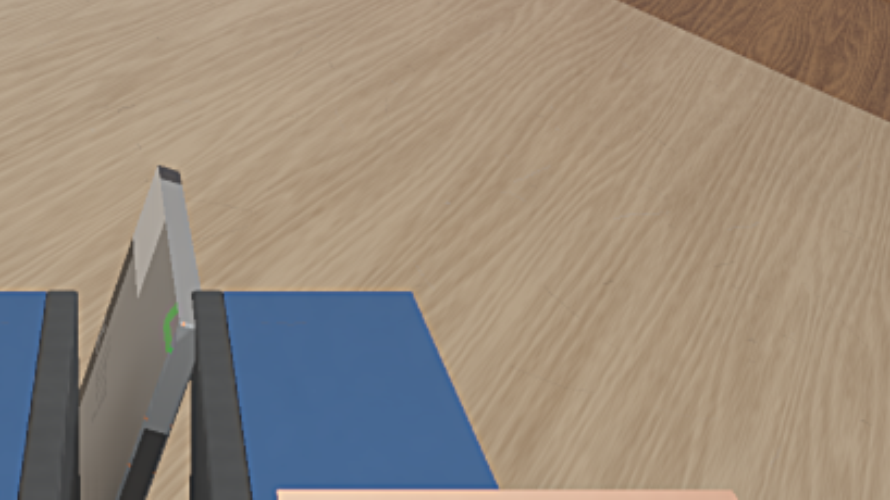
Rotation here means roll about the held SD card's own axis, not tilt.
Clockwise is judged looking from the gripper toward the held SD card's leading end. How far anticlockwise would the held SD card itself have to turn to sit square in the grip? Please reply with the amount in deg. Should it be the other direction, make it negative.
+18
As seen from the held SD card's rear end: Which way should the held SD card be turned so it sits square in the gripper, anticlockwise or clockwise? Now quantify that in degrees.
18 degrees anticlockwise
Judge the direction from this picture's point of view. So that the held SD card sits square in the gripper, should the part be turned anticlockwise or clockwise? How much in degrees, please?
18 degrees anticlockwise
